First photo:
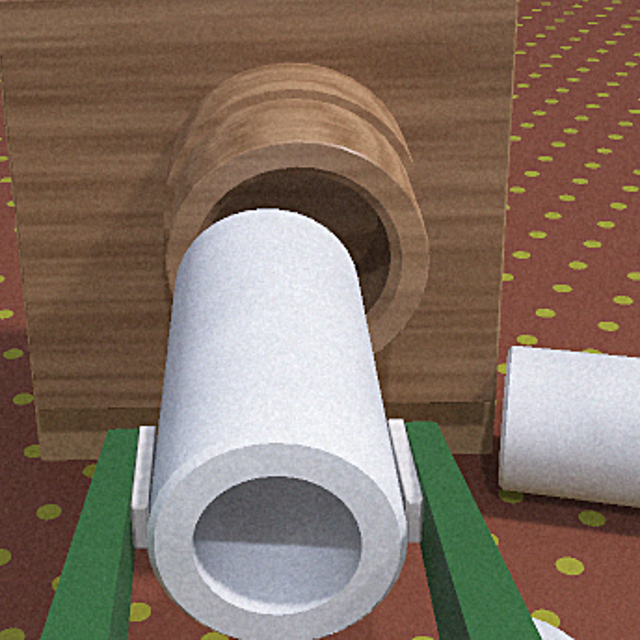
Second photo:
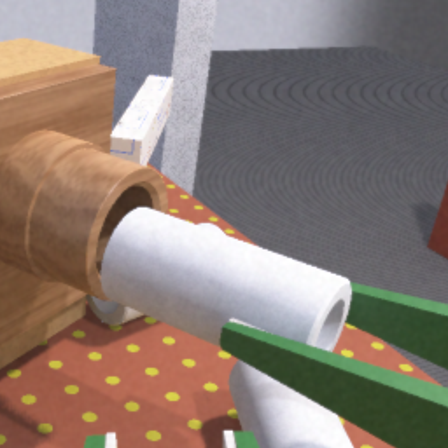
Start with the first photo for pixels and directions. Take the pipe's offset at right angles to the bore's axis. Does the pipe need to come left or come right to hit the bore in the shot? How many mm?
Right, 6 mm
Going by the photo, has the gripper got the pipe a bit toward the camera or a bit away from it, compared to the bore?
A bit away from the camera, 3 mm.
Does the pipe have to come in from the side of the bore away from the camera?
Yes
